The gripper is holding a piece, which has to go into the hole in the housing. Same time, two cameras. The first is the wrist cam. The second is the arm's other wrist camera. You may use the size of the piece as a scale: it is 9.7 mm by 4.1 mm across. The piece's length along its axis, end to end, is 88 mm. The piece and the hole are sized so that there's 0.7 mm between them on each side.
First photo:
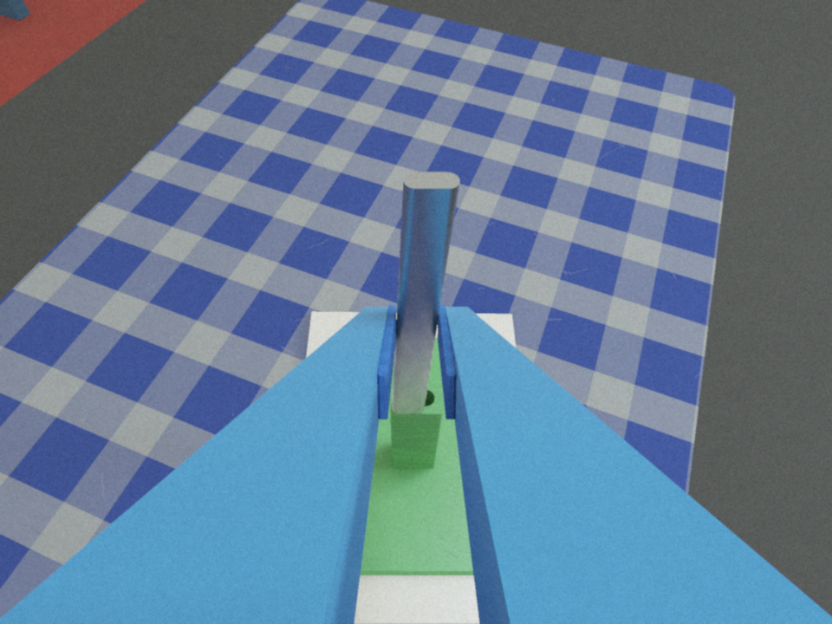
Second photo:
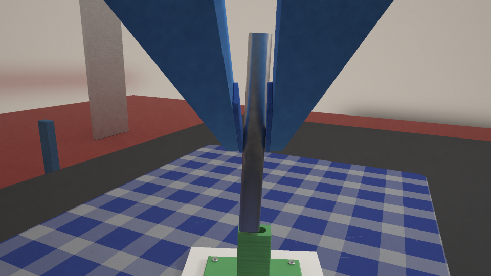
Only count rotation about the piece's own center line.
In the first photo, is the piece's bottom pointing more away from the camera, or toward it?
away
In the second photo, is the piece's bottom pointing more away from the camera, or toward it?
away
